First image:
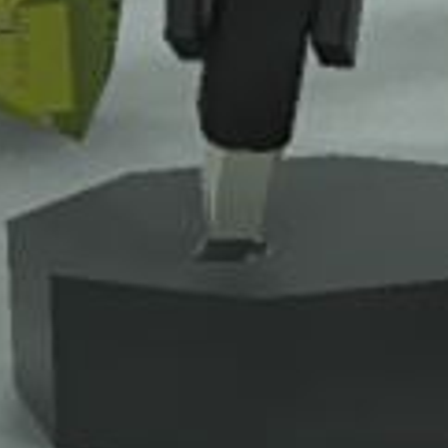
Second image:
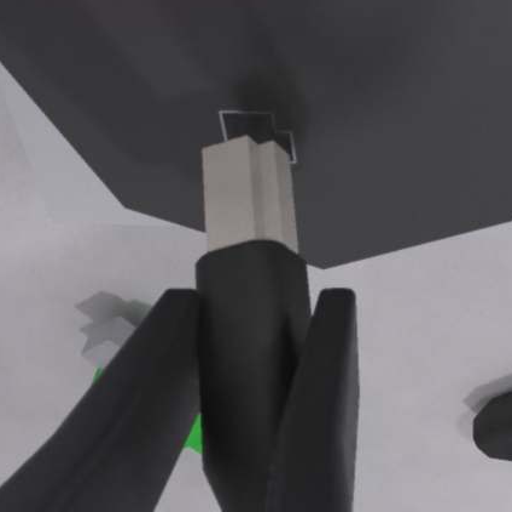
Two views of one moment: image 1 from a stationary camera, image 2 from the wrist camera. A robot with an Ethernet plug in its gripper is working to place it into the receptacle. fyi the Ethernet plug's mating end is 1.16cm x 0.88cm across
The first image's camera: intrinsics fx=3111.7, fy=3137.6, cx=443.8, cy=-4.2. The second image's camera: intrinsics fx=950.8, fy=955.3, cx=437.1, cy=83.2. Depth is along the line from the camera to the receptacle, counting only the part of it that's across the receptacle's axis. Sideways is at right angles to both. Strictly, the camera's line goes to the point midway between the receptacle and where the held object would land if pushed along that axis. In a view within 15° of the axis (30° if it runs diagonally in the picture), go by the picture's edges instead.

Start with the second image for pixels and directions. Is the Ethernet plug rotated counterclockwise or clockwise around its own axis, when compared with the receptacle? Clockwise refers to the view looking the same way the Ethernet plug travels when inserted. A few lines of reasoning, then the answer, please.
Across its tip, its midline runs from x=215, y=166 to x=274, y=148
Matched to the receptacle, that would run from x=212, y=162 to x=276, y=152
So it's rolled about 16° counterclockwise
=> counterclockwise

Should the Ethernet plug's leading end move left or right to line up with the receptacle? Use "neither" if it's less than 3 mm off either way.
neither

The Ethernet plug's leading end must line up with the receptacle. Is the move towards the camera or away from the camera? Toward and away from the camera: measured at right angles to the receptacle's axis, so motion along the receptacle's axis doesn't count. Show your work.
The second image: tip at x=244, y=157, receptacle at x=252, y=146
The first image: tip at x=229, y=213, receptacle at x=227, y=248
Let g be the gap along the axis, d the offset away from the second image's camera, and s the offset to the right in the second image
s ≈ -0.5 mm
In the second image it looks 1.8 mm out along the axis: 0.69 g + 0.72 d = 1.8
In the first image it looks 4.7 mm out along the axis: 0.97 g - 0.21 d - 0.13 s = 4.7
Solving: g = 4.4 mm, d = -1.7 mm
=> away

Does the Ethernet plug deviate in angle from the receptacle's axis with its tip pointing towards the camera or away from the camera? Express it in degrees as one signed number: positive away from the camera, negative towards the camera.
-16

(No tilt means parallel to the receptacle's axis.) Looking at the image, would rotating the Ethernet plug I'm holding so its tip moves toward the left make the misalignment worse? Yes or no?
Yes

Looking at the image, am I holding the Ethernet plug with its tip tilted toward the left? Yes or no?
Yes
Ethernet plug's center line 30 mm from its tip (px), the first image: x=258, y=29
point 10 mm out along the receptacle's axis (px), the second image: x=235, y=195
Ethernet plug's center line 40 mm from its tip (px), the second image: x=265, y=464
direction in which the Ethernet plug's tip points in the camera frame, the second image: [-0.16, -0.85, 0.50]
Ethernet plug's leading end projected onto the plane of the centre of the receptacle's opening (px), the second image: x=251, y=136
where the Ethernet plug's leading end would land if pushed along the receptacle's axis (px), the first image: x=230, y=245

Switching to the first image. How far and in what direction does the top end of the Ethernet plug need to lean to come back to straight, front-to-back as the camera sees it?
24° away from the camera
